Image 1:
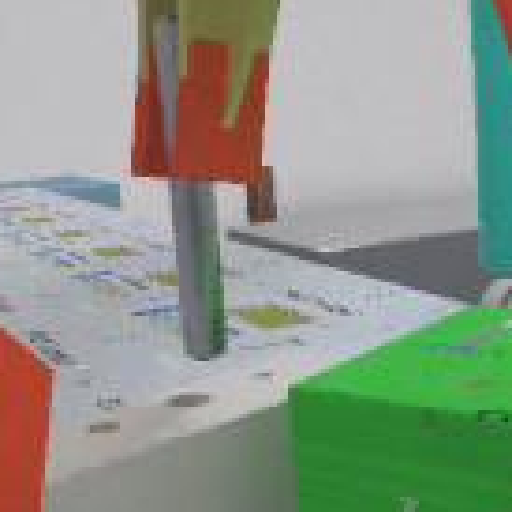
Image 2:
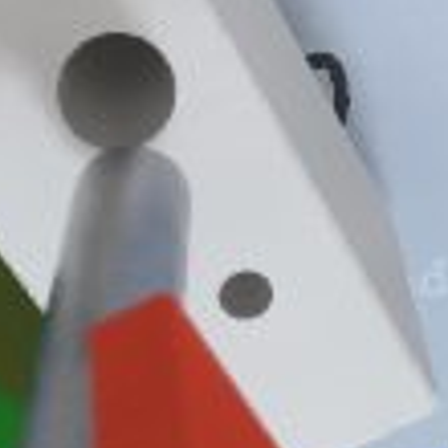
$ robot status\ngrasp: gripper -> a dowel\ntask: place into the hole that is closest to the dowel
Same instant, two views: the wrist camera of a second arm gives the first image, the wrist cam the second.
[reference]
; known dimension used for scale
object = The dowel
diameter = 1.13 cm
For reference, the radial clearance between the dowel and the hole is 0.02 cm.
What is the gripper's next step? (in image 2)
Move the dowel 2.6 mm left and 6.1 mm closer to the camera. Then push it straight in.
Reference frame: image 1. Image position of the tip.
(207, 356)
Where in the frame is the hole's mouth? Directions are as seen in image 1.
(187, 400)
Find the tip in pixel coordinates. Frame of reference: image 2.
(132, 197)
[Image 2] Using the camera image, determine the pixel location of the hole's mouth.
(116, 93)
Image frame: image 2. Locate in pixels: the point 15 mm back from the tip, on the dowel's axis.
(122, 268)
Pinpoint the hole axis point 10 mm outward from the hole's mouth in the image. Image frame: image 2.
(111, 132)
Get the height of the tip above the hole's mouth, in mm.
10.2
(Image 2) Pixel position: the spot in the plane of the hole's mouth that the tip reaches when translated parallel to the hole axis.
(136, 155)
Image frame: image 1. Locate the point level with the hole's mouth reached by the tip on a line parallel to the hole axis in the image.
(210, 395)
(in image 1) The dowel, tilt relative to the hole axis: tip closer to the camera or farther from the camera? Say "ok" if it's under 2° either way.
ok
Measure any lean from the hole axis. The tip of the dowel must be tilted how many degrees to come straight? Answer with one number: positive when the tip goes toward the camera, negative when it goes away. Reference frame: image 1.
+2°
